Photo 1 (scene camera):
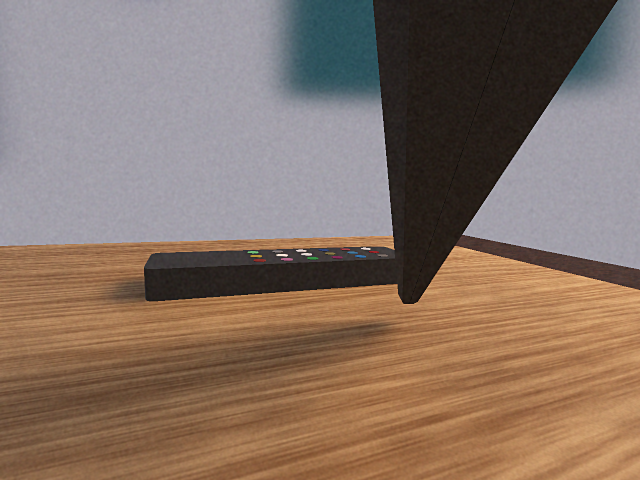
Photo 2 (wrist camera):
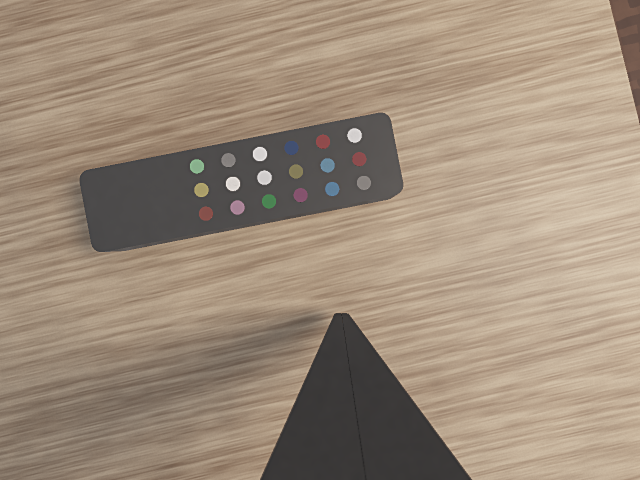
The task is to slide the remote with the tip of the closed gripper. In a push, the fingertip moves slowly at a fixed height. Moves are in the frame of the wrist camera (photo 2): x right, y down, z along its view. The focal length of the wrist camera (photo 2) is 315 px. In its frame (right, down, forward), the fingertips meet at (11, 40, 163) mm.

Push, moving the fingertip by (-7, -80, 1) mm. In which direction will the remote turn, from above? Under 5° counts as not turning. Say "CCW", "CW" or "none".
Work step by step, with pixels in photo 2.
The push goes from (341, 316) to (327, 162).
In photo 2, it goes mostly up.
The center of mass is at (245, 185).
The push's line passes right of the center of mass.
Pushing up, right of the center of mass, turns it counterclockwise.
Answer: CCW
